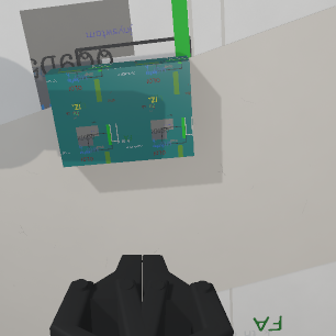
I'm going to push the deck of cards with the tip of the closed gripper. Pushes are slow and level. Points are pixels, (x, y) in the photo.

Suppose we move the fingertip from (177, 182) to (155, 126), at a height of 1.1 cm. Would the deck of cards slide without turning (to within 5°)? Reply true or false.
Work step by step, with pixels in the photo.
In the photo, it goes mostly up.
The center of mass is at (123, 112).
The push's line passes right of the center of mass.
Pushing up, right of the center of mass, turns it counterclockwise.
Answer: false
